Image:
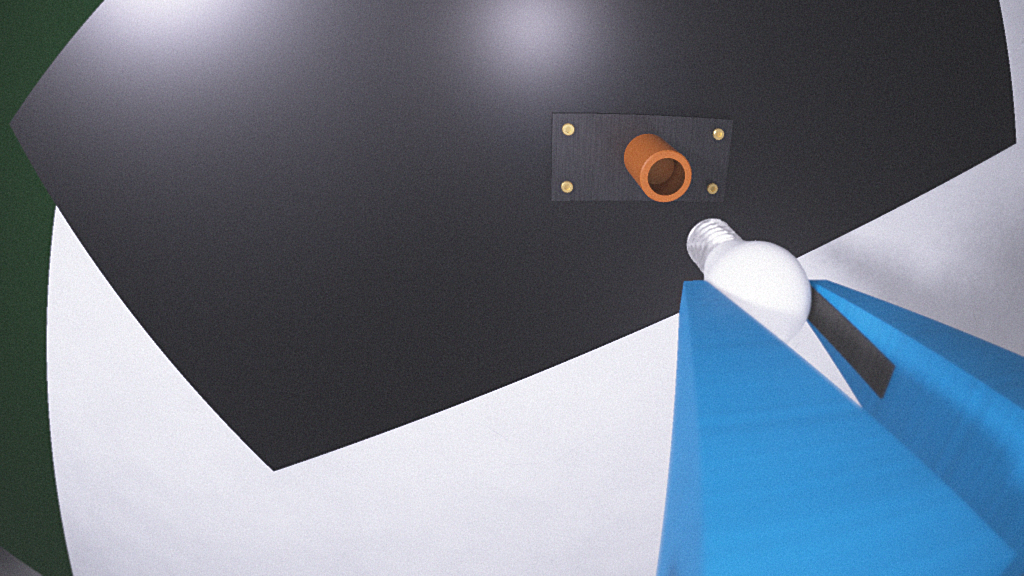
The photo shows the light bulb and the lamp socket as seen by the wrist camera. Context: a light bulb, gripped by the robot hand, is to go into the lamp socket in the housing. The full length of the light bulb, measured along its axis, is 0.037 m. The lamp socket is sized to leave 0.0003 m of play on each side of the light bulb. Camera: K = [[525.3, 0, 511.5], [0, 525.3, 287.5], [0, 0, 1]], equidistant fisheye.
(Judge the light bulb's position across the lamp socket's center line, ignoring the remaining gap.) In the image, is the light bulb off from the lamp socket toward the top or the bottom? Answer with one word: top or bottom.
bottom

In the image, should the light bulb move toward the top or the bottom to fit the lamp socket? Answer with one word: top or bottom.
top

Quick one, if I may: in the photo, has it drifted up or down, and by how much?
Down, 1 mm

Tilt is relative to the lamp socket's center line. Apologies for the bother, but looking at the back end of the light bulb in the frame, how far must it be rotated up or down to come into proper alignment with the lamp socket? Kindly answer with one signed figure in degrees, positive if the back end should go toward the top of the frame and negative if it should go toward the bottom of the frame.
+2°

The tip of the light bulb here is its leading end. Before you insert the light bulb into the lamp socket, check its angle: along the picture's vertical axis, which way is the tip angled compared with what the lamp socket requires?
Up

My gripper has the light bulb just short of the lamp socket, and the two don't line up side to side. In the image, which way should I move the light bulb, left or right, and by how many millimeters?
Right, 3 mm

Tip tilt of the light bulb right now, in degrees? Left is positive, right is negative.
+3°
